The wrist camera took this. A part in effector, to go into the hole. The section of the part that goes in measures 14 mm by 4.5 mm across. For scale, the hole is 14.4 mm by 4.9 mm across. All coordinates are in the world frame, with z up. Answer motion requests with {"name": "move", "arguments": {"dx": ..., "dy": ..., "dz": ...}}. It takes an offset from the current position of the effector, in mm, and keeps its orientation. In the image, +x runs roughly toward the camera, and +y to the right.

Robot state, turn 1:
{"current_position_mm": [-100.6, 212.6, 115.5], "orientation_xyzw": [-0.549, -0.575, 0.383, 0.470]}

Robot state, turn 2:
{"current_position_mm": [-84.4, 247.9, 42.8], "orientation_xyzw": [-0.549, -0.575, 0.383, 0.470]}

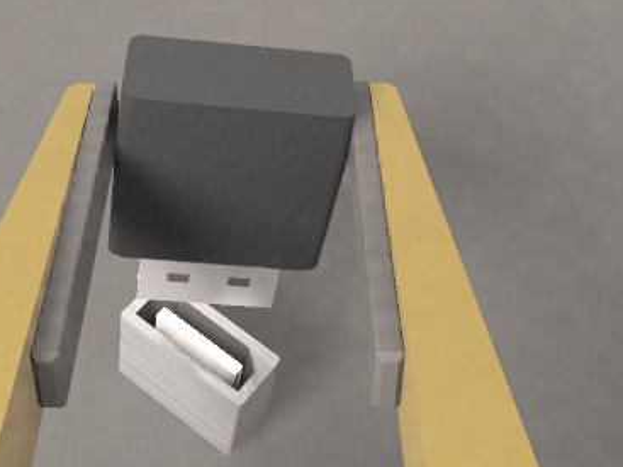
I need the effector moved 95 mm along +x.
{"name": "move", "arguments": {"dx": 95.0, "dy": 0.0, "dz": 0.0}}

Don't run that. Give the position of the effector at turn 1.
[-100.6, 212.6, 115.5]

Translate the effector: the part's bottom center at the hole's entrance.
{"name": "move", "arguments": {"dx": 1.6, "dy": 0.1, "dz": -7.7}}

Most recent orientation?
[-0.549, -0.575, 0.383, 0.470]
